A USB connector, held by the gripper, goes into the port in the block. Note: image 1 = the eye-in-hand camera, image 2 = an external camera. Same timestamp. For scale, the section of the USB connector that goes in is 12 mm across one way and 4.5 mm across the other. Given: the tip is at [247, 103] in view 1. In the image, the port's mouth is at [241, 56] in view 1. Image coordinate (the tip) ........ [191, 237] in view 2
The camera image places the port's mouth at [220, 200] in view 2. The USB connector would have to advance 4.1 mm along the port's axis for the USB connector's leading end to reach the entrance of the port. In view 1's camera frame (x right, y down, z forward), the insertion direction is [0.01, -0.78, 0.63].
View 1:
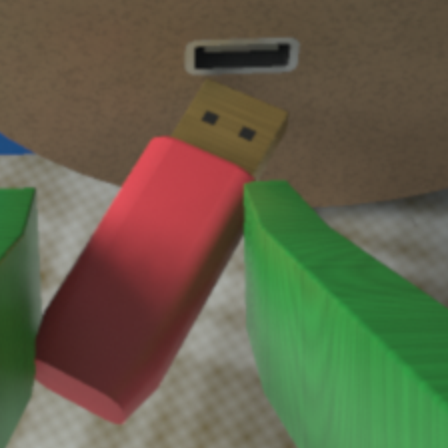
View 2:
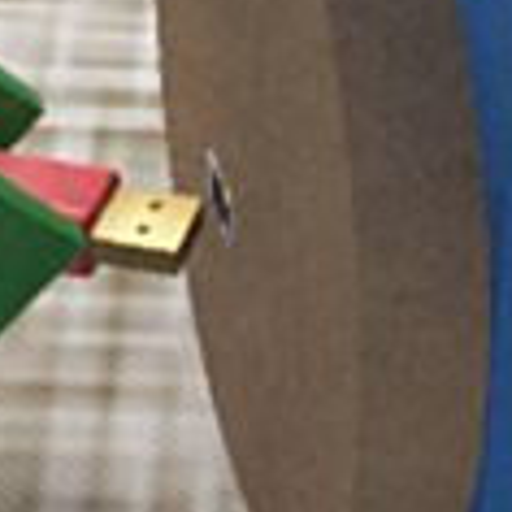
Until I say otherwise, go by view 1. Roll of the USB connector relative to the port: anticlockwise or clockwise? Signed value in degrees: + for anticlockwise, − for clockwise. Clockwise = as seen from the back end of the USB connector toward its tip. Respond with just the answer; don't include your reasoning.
0

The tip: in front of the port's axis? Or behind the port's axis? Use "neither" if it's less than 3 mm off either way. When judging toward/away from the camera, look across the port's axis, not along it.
Behind

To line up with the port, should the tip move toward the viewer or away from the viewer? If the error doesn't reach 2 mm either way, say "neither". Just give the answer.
Toward
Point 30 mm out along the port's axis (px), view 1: [262, 254]
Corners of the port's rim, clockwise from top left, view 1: [194, 45], [291, 42], [288, 66], [193, 69]
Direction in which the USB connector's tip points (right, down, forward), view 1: [0.51, -0.72, 0.48]
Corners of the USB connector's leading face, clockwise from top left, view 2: [204, 197], [205, 225], [177, 278], [176, 250]
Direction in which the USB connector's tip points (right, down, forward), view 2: [0.96, 0.13, -0.24]
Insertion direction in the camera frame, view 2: [0.97, -0.10, 0.23]
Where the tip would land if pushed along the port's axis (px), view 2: [221, 234]
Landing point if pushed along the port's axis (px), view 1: [244, 79]

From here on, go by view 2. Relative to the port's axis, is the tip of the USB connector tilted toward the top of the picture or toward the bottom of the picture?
Down

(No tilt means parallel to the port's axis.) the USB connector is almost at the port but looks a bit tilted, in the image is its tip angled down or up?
its tip is angled down.

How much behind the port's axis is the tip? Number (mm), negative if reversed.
2.5

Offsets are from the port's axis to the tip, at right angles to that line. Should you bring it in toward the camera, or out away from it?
In toward the camera
